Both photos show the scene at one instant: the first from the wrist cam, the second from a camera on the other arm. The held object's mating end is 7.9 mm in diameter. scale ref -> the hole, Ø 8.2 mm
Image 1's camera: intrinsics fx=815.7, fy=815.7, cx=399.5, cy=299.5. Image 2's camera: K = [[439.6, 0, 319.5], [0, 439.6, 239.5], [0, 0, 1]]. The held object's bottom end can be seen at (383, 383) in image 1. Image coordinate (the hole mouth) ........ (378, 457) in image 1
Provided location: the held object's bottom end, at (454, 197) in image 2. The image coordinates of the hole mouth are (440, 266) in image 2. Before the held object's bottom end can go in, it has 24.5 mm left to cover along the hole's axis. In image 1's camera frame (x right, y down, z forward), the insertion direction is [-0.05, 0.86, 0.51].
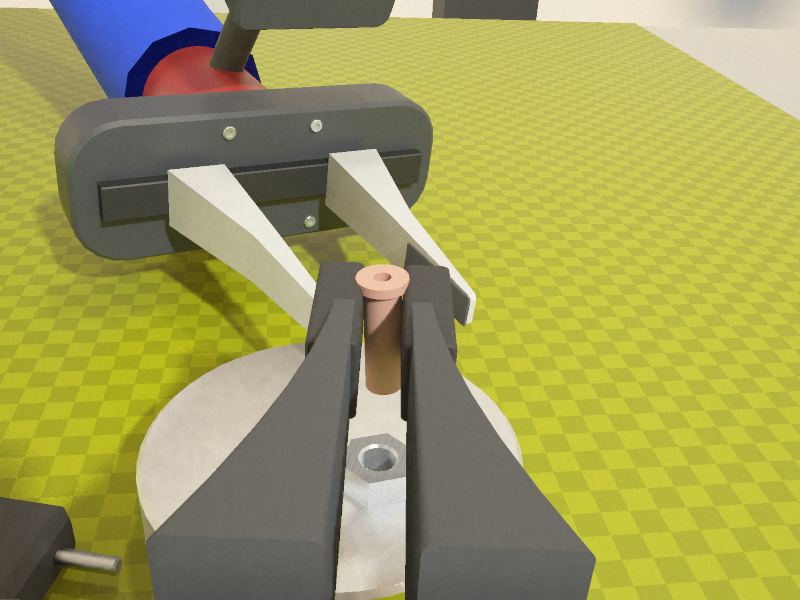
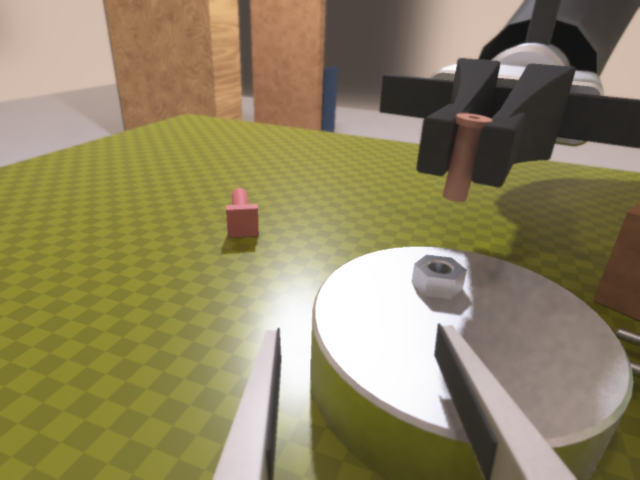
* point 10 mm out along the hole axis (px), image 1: (380, 423)
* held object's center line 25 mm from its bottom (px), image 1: (382, 282)
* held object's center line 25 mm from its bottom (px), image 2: (473, 121)
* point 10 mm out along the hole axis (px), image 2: (445, 241)
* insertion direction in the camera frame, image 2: [-0.04, 0.89, 0.46]
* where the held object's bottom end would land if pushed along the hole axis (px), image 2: (442, 261)
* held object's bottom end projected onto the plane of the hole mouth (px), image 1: (379, 470)
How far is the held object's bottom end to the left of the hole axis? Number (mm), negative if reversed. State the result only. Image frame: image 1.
-0.4
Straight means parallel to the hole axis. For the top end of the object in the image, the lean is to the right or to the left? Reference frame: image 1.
left
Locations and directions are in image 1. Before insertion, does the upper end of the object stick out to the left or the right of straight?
left
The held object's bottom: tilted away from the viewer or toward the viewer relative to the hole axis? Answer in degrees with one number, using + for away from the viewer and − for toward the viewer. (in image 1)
0.7
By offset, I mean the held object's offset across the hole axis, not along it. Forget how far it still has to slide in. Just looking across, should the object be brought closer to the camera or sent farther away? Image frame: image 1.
farther away
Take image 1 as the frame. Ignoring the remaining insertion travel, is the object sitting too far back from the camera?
No.
